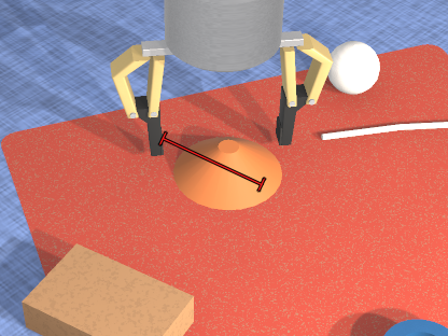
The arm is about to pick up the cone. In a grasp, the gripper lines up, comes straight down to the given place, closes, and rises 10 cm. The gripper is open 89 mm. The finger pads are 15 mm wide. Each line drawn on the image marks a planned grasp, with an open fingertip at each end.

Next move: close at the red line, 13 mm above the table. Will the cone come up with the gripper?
No
